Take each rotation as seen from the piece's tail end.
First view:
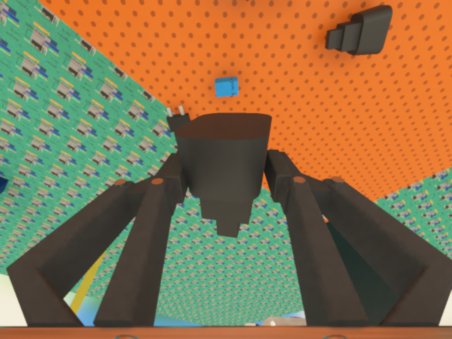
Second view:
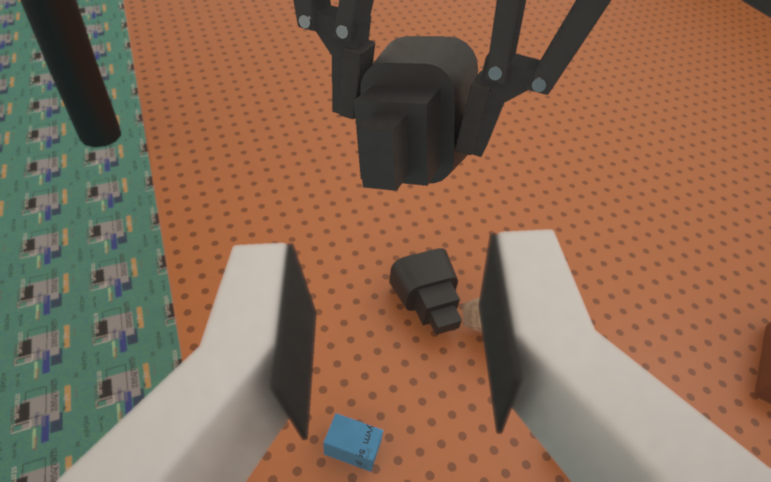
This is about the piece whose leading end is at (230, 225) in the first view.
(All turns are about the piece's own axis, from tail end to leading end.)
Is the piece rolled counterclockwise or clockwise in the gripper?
Clockwise

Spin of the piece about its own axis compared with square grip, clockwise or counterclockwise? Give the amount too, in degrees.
Clockwise, 13°
